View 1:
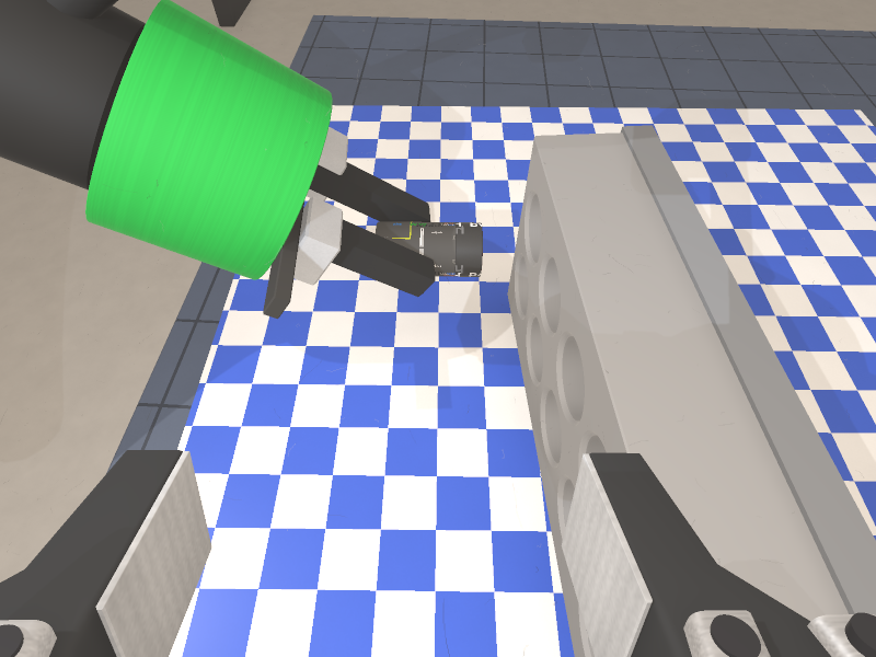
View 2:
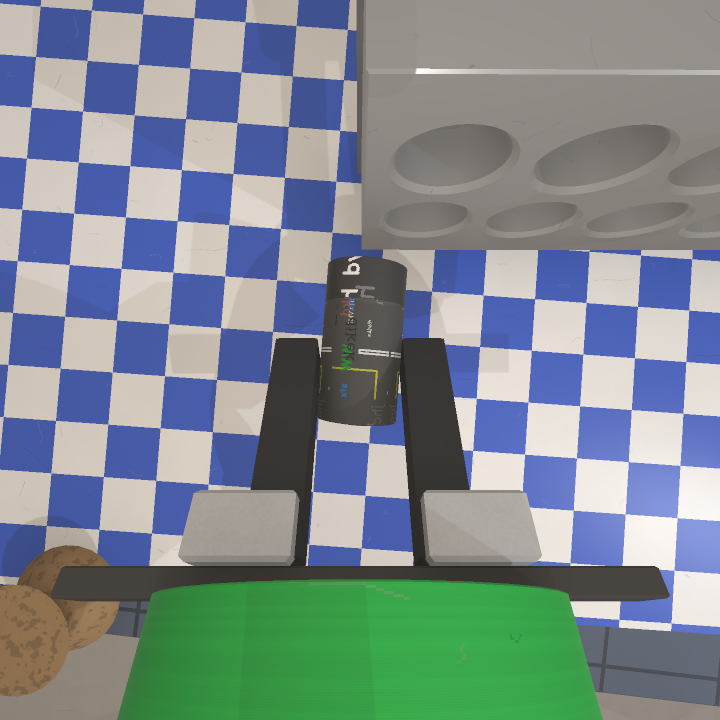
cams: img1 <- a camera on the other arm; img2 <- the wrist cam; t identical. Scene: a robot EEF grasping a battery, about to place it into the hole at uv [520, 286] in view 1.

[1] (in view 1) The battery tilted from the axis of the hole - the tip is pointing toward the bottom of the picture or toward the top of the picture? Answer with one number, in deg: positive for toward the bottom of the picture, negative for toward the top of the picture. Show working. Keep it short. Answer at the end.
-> Tip at (481, 250)
30 mm back along its center line: (419, 249)
If it were straight, that would be at (419, 252)
The difference has a component of 3.4 px toward the top of the picture
At about 2.09 px/mm, that's 3.4 / 2.09 = 1.6 mm
Its tail end leans asin(1.6 / 30) = 3° that way, so its tip points toward the bottom of the picture
Answer: 3
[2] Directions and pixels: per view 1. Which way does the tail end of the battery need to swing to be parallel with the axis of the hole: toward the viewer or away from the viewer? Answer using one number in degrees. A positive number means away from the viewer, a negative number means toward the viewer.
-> -3
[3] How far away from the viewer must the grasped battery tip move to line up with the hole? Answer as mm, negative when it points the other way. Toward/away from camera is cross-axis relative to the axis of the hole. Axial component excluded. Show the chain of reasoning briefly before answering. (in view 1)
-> View 1: tip at (481, 250), hole at (520, 286)
View 2: tip at (367, 267), hole at (425, 221)
Let g be the gap along the axis, d the offset away from view 1's camera, and s the offset downward in view 1
s ≈ -18.0 mm
In view 1 it looks 18.5 mm out along the axis: 0.98 g + 0.2 d + 0.01 s = 18.5
In view 2 it looks -18.6 mm across the axis (right is positive): -0.8 d + 0.6 s = -18.6
Solving: g = 17.1 mm, d = 9.8 mm
Answer: -9.8
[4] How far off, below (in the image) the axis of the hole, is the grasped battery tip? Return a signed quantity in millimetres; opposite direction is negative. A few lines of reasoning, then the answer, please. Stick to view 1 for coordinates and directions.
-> Tip at (481, 250), hole at (520, 286)
Gap along the axis ≈ 17.1 mm
Pushed straight in, it lands at (515, 248)
Its miss has a component of 38.0 px toward the top of the picture
Scale that way ≈ 2.11 px/mm
Offset = 38.0 / 2.11 = 18.0 mm
Answer: -18.0
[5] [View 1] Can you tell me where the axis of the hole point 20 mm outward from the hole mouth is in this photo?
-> (478, 288)
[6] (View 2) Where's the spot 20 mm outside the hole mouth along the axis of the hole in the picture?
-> (425, 280)
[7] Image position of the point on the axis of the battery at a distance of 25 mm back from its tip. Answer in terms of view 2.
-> (361, 343)
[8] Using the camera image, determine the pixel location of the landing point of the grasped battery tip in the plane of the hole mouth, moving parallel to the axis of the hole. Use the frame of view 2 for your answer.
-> (367, 215)
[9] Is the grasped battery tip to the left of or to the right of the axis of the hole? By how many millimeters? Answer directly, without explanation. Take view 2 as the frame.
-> 19.2 mm left
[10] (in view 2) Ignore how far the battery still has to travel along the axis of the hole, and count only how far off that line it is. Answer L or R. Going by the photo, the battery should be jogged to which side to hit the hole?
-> R
